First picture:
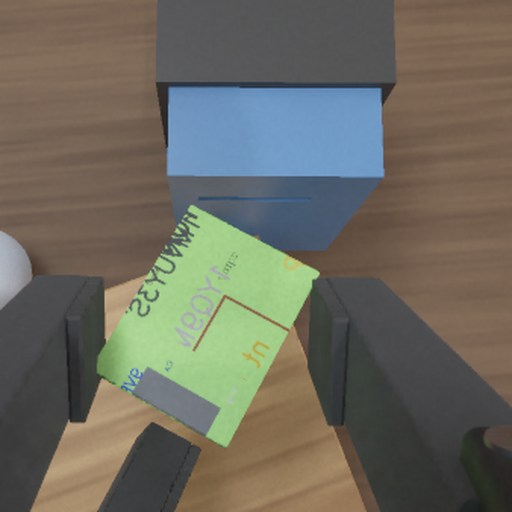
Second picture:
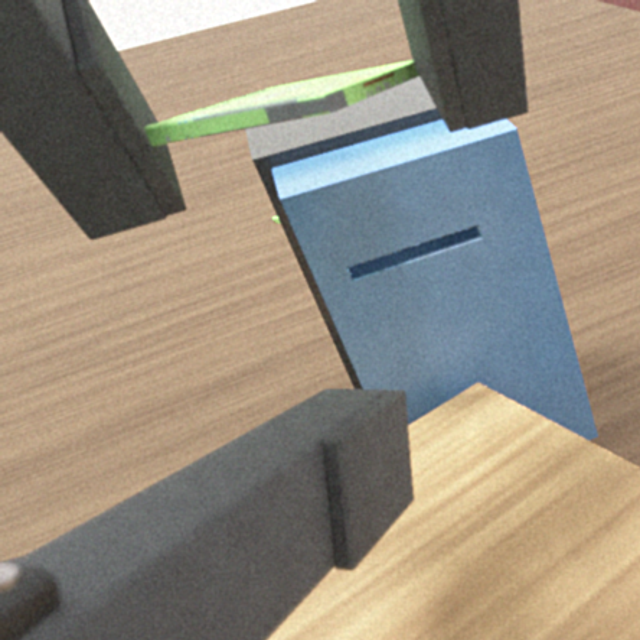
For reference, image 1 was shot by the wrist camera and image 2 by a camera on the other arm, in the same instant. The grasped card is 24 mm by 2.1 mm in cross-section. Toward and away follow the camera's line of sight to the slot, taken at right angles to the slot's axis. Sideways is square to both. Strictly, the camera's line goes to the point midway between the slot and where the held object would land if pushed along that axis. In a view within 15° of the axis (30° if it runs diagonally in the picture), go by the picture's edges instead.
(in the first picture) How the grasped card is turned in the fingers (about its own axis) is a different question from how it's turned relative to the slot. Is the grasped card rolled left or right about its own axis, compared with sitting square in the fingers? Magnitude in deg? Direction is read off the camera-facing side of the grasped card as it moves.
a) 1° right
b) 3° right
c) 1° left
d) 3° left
b
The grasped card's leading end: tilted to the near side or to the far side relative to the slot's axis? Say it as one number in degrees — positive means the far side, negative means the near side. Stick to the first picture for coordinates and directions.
12
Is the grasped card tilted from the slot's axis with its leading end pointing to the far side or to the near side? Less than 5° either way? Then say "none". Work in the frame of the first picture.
Far side
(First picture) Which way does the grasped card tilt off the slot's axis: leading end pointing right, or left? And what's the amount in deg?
Right, 28°
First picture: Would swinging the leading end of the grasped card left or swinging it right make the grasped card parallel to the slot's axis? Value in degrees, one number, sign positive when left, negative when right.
28
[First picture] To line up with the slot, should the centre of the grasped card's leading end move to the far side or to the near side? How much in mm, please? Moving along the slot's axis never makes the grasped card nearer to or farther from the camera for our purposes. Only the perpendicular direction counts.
Far side, 35.6 mm
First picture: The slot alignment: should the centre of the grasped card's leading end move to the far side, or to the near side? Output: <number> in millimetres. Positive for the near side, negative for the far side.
-35.6
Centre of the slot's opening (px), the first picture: [254, 199]
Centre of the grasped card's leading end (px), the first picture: [254, 240]
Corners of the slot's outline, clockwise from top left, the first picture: [198, 197], [311, 197], [309, 200], [198, 200]
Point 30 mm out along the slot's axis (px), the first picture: [254, 337]
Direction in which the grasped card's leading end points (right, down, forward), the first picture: [0.49, -0.82, 0.29]
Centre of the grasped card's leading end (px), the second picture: [346, 81]
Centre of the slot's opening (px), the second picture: [416, 252]
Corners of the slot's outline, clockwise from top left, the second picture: [348, 268], [477, 225], [481, 237], [353, 280]
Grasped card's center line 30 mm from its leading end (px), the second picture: [240, 118]
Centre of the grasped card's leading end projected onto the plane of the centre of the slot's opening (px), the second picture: [331, 59]
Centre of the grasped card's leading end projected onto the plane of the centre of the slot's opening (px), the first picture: [254, 142]
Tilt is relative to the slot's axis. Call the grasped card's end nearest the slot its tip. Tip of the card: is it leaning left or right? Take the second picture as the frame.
Right.
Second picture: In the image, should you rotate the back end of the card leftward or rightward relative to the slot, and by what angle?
Rightward, 26°
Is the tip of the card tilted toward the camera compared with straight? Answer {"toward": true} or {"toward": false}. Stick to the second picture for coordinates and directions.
{"toward": false}
